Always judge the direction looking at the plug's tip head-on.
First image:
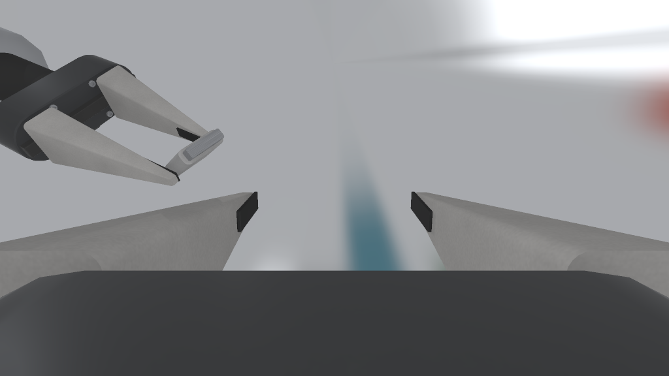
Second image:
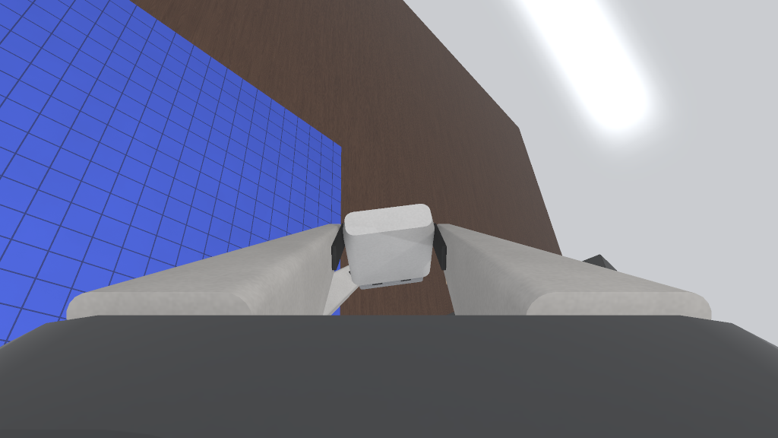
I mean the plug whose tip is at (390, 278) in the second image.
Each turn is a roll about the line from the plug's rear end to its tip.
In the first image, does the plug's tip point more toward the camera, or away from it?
Toward
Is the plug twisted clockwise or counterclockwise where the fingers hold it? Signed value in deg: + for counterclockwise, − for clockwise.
-8
